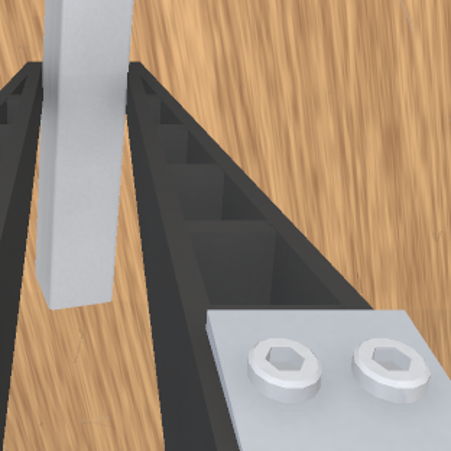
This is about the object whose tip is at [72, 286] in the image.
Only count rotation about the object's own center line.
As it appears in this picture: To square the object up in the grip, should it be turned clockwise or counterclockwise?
Clockwise
